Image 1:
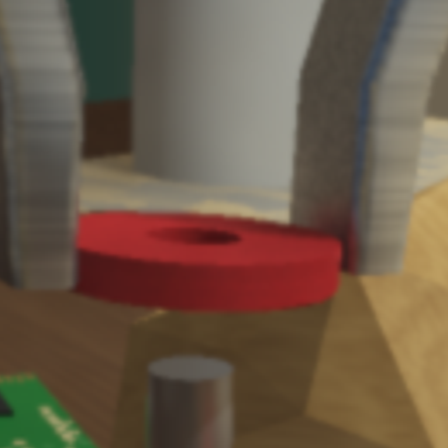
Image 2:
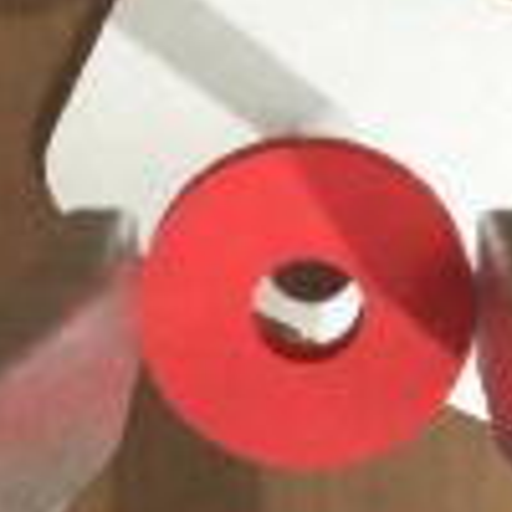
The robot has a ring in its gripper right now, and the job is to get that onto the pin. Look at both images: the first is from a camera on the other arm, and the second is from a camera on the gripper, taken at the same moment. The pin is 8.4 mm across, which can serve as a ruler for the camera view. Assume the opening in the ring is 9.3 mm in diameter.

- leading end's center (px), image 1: (191, 280)
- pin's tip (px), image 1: (190, 368)
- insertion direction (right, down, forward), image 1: [-0.02, 0.99, 0.13]
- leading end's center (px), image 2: (307, 293)
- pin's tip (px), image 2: (311, 260)
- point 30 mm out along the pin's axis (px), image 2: (293, 394)
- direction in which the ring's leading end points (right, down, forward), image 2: [0.00, -0.23, 0.97]
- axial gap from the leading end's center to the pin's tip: 9 mm
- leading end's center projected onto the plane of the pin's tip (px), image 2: (311, 260)
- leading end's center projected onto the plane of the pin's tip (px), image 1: (190, 368)
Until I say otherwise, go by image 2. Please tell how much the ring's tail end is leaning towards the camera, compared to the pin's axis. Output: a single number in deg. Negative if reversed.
1
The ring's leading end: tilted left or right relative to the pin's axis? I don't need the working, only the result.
left
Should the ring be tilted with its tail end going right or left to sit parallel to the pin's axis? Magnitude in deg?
left, 3 degrees
